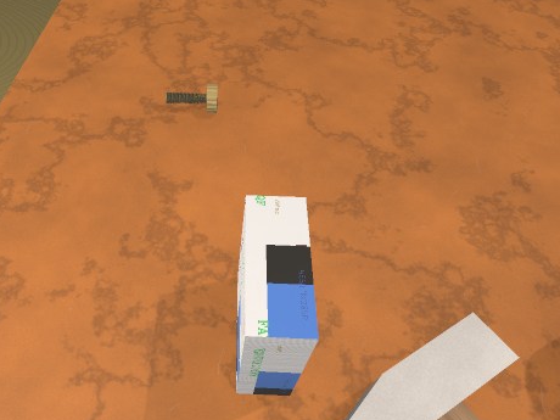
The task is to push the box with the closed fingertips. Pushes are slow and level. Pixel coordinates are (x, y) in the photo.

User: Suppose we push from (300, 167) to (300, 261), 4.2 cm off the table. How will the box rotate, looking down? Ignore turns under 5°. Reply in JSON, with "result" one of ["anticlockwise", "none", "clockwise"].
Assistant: {"result": "clockwise"}
